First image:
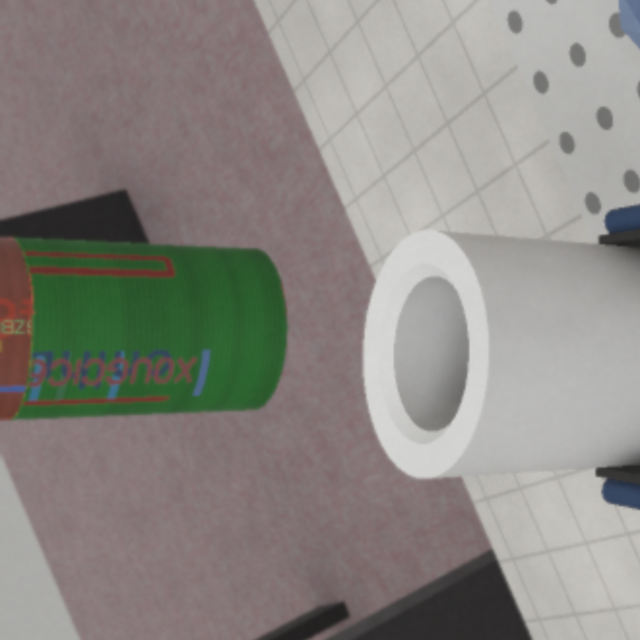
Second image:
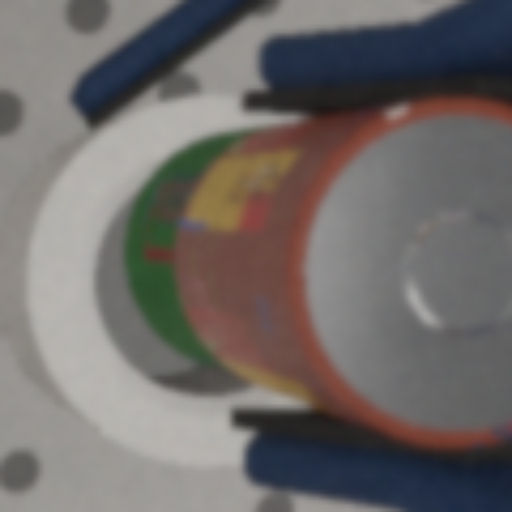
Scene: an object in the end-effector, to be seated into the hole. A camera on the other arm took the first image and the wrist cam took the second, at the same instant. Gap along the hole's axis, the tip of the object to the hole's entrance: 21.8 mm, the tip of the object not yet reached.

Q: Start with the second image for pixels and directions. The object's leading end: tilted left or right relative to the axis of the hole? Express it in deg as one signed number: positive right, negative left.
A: -1
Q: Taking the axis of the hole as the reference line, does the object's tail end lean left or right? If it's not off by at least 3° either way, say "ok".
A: ok
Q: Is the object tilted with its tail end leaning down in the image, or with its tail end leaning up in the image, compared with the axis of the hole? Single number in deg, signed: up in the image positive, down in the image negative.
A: -1
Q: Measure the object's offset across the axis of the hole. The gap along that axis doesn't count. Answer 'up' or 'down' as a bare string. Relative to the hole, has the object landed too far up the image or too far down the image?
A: up
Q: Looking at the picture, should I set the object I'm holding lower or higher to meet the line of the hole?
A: lower
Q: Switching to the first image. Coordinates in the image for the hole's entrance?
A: [421, 353]
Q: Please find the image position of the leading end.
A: [256, 329]
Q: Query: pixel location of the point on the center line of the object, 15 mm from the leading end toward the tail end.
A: [119, 329]
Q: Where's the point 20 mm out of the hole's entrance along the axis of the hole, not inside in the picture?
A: [267, 352]
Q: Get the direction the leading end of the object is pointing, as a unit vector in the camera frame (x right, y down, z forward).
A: [0.78, 0.02, 0.63]
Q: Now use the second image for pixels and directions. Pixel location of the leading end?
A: [243, 251]
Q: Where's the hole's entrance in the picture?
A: [212, 280]
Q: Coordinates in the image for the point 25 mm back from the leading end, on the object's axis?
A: [309, 257]
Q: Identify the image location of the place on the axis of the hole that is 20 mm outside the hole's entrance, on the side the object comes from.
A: [251, 284]
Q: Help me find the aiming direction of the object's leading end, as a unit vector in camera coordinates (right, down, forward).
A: [-0.20, 0.02, 0.98]
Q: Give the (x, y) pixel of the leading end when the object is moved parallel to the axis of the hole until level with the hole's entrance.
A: [201, 250]
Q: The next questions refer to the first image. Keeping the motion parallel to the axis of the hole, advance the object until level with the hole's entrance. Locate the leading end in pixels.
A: [424, 332]
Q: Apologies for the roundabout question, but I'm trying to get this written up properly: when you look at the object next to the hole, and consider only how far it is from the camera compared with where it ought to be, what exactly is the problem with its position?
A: It's too close to the camera
